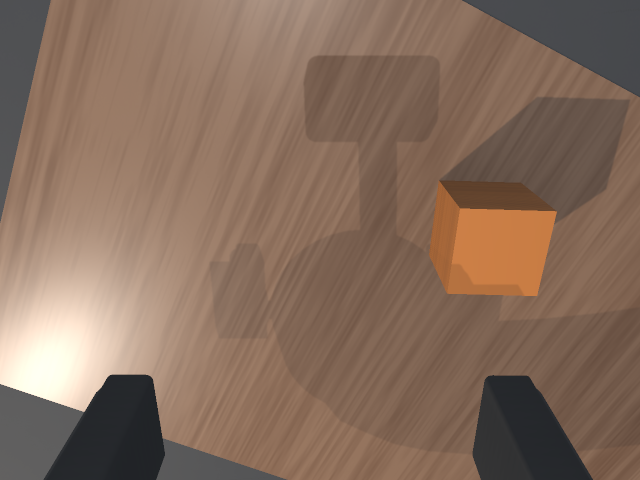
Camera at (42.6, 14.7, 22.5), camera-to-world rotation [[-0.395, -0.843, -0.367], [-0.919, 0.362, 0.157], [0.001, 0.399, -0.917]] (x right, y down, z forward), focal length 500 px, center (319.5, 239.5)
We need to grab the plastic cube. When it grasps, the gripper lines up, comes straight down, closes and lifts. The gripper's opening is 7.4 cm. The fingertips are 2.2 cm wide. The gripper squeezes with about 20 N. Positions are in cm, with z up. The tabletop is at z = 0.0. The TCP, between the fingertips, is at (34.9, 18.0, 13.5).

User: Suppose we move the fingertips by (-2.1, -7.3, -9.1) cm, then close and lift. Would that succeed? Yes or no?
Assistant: No
